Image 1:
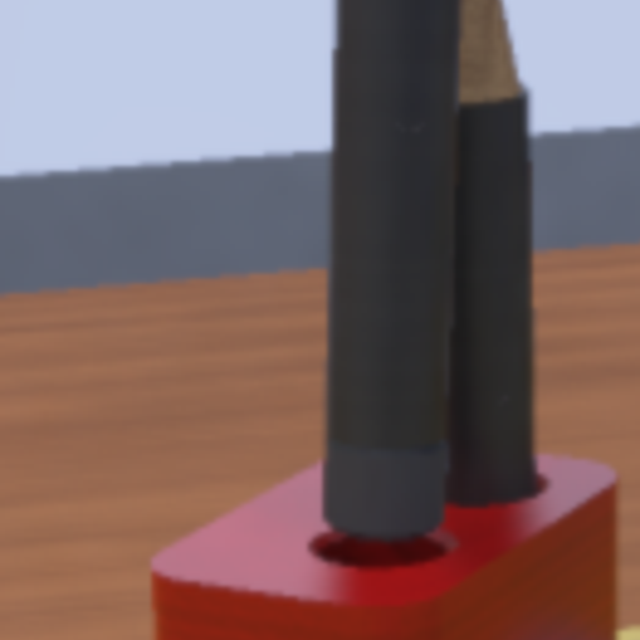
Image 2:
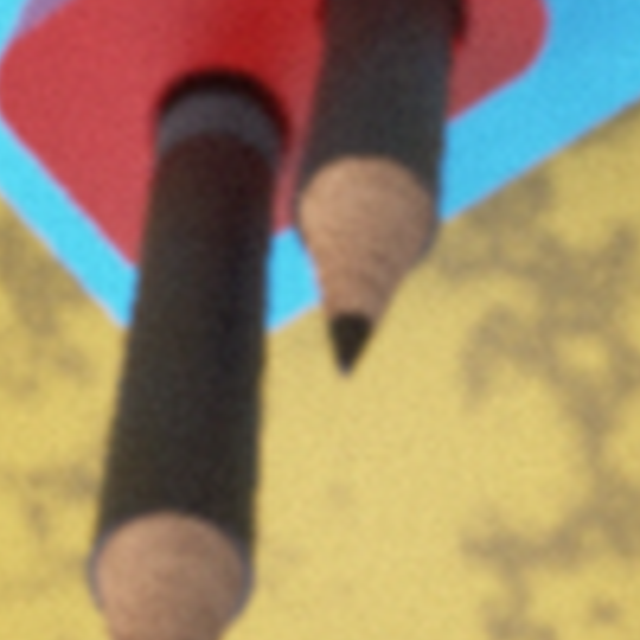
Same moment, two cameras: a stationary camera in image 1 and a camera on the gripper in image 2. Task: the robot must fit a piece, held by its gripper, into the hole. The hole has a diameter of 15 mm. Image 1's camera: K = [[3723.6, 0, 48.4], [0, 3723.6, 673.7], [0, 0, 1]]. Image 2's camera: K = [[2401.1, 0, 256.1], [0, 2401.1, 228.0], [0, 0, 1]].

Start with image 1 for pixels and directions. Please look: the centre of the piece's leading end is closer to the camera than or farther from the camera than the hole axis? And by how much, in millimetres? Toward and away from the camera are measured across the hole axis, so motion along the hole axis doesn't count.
0.7 mm closer
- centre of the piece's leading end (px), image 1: (382,526)
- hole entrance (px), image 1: (381,544)
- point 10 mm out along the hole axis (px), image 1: (379,461)
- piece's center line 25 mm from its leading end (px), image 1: (389,311)
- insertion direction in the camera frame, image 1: [0.06, 0.94, 0.34]
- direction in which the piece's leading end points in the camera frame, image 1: [0.00, 0.95, 0.31]
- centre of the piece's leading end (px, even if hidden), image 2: (217,147)
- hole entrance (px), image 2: (220,132)
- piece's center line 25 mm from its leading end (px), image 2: (206,251)
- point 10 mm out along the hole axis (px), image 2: (210,171)
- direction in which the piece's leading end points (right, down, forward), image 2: [0.03, -0.45, 0.89]
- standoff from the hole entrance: 2.4 mm
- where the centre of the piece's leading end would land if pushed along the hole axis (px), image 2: (219,138)
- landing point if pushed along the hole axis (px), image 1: (383,546)
